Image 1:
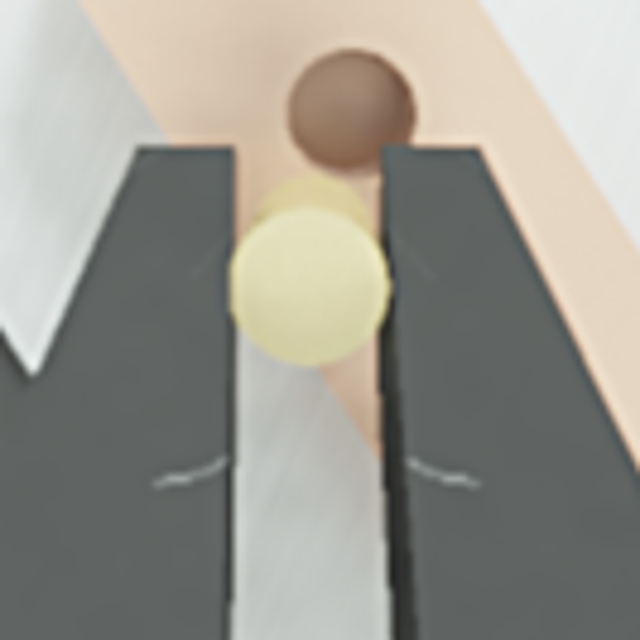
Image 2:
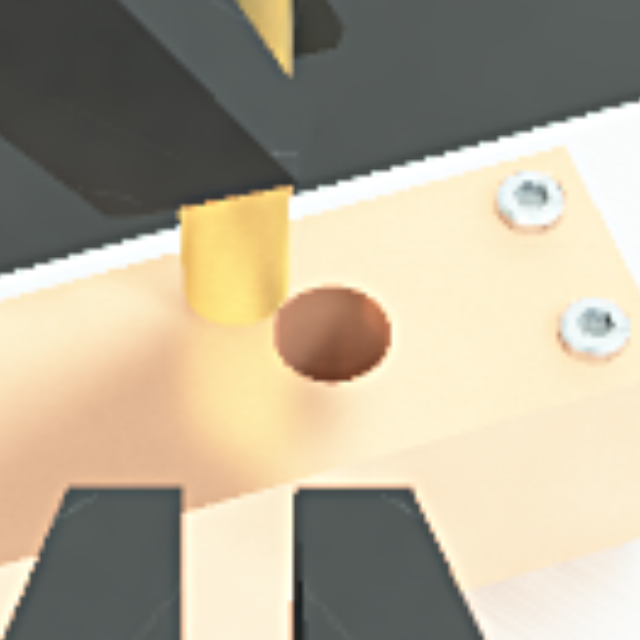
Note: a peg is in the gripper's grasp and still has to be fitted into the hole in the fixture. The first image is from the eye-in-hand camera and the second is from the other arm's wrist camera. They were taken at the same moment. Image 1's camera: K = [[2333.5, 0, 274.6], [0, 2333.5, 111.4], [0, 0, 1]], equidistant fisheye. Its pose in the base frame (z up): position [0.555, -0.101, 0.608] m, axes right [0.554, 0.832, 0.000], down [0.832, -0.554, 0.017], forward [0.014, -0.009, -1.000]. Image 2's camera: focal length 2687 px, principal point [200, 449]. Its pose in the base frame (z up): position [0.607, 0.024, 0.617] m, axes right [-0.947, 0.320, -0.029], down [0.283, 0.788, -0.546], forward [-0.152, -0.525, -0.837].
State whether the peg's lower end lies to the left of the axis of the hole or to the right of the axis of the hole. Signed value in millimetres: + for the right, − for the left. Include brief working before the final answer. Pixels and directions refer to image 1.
Tip at [312, 235], hole at [352, 114]
Gap along the axis ≈ 0.2 mm
Pushed straight in, it lands at [312, 235]
Its miss has a component of 40.0 px to the left
Scale that way ≈ 13.43 px/mm
Offset = 40.0 / 13.43 = 3.0 mm
So: -3.0
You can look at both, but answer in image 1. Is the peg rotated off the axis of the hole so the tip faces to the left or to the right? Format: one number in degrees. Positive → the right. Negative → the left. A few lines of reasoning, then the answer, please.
Tip at [312, 235]
30 mm back along its center line: [309, 271]
If it were straight, that would be at [319, 269]
The difference has a component of 10.3 px to the left
At about 16.23 px/mm, that's 10.3 / 16.23 = 0.6 mm
Its back end leans asin(0.6 / 30) = 1° that way, so its tip points to the right
So: 1
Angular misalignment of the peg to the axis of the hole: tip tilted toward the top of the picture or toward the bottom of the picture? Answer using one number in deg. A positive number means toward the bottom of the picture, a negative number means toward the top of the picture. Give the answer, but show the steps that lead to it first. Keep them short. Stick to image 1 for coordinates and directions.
Tip at [312, 235]
30 mm back along its center line: [309, 271]
If it were straight, that would be at [319, 269]
The difference has a component of 2.2 px toward the bottom of the picture
At about 16.16 px/mm, that's 2.2 / 16.16 = 0.1 mm
Its back end leans asin(0.1 / 30) = 0° that way
So: 0
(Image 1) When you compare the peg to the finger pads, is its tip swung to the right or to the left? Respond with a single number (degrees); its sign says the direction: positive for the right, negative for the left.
1
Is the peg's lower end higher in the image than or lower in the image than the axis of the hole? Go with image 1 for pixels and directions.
Lower
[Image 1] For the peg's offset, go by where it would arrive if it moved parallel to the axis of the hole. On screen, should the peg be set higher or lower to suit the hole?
higher
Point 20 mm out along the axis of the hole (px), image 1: [362, 120]
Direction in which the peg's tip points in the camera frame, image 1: [0.02, -0.02, 1.00]
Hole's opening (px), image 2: [332, 333]
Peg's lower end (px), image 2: [236, 283]
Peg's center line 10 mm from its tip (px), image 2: [234, 207]
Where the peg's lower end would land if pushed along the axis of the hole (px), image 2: [236, 285]
